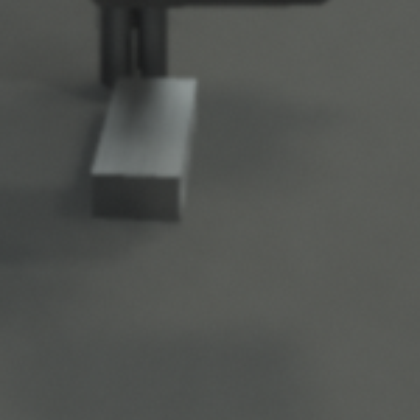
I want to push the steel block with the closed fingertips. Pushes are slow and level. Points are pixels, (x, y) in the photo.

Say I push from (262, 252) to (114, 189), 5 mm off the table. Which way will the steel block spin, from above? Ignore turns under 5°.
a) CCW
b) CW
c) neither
b
